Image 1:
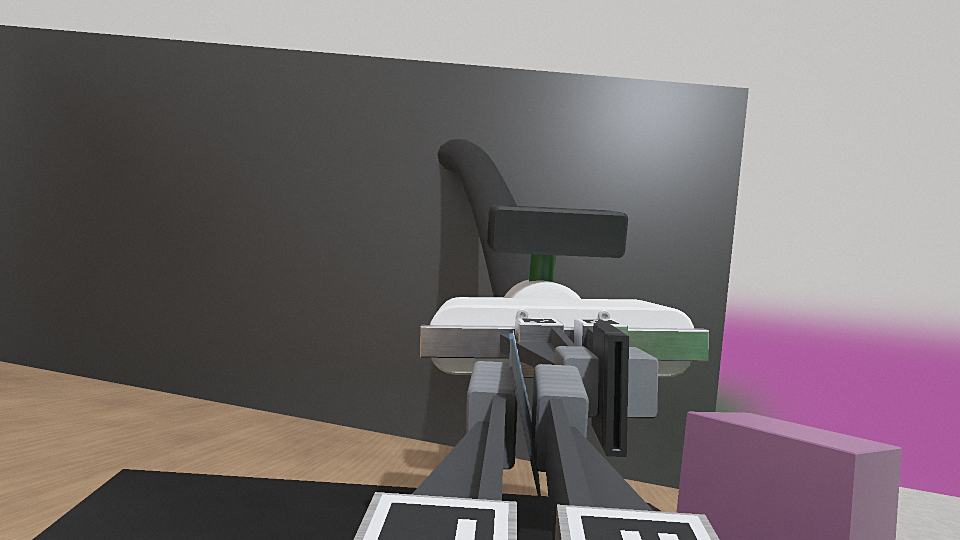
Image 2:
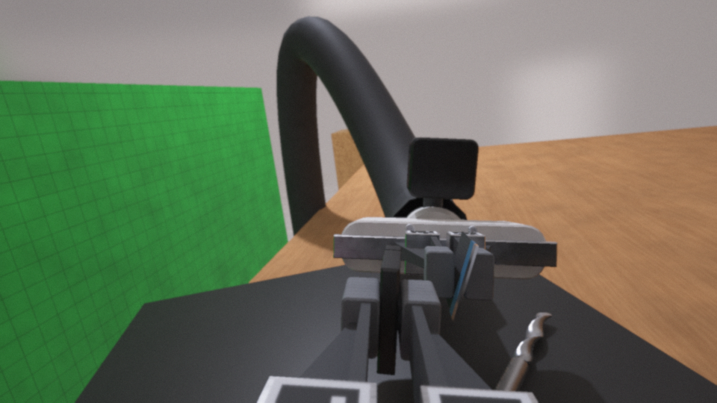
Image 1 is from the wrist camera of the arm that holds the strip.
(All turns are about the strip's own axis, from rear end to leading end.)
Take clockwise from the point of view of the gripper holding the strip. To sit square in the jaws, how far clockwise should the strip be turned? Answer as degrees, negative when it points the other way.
+14
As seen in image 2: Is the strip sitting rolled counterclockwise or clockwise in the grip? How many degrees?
14 degrees clockwise
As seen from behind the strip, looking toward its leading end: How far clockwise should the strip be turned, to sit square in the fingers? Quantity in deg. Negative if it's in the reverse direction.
+14
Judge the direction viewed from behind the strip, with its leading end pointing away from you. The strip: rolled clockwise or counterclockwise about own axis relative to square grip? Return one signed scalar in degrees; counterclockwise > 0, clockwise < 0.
+14
